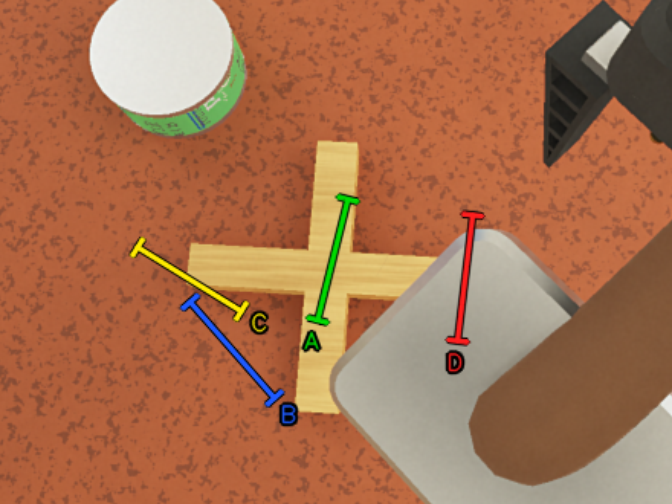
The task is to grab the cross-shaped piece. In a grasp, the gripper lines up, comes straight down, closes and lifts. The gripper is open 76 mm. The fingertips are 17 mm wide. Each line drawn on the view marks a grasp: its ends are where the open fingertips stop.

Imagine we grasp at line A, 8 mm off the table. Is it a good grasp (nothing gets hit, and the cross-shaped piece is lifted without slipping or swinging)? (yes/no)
no
